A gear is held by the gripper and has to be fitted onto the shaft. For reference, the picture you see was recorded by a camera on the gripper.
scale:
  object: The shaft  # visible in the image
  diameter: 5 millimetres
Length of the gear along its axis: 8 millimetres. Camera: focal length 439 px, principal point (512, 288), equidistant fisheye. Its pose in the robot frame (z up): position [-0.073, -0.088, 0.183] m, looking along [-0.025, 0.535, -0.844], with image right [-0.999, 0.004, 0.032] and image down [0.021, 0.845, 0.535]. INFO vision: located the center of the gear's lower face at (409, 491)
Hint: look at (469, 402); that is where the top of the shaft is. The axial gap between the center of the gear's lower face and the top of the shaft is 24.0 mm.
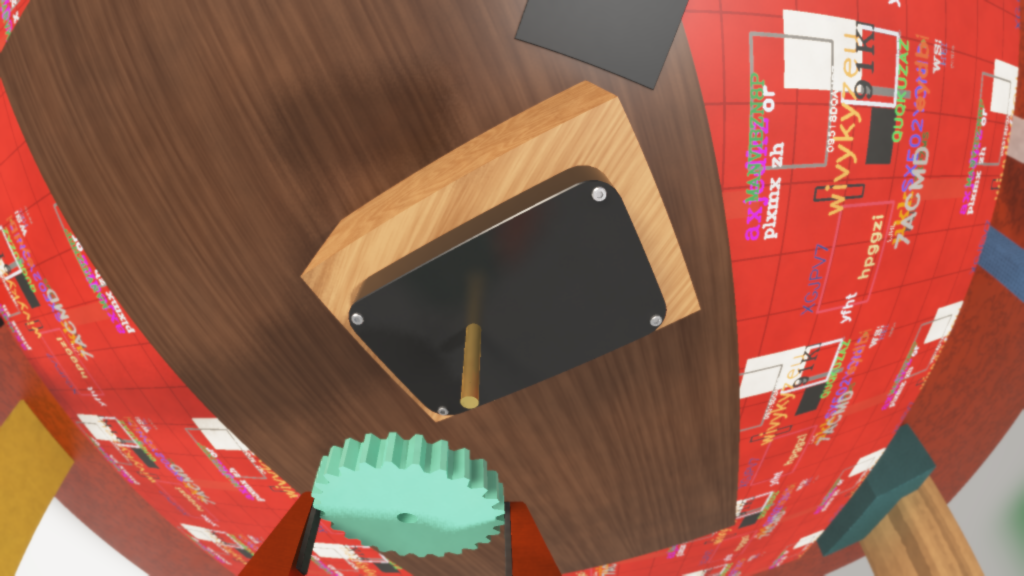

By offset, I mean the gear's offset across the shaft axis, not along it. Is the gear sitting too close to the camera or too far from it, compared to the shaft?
Too far

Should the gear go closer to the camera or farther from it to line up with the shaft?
Closer
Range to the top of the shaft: 12.3 cm
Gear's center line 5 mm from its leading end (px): (408, 507)
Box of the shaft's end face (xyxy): [460, 396, 478, 408]

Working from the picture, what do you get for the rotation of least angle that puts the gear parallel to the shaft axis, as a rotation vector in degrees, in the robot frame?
[-2, 2, 0]
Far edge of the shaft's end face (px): (468, 408)
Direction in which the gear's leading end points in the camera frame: [-0.06, -0.51, 0.86]

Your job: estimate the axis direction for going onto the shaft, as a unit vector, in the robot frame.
[0.00, 0.00, -1.00]

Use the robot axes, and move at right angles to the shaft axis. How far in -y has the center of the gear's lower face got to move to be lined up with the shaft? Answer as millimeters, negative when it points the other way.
+8.6
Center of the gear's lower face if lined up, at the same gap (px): (466, 474)

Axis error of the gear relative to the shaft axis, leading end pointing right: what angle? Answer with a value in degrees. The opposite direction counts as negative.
-1

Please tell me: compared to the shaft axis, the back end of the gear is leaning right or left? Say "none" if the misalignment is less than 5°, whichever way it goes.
none

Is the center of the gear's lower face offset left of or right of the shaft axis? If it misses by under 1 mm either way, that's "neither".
Left

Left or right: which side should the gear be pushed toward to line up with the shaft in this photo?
right
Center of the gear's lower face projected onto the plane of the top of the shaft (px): (420, 422)

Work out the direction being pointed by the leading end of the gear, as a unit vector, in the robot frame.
[0.03, 0.03, -1.00]

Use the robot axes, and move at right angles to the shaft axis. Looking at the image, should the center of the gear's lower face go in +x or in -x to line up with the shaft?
-x
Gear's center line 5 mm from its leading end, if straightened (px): (407, 508)
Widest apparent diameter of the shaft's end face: 18 px
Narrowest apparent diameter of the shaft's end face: 12 px

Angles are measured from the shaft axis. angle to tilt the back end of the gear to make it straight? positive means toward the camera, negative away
-2°

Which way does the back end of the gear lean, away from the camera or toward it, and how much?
Toward the camera, 2 degrees.
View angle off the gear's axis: 58°
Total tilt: 2°
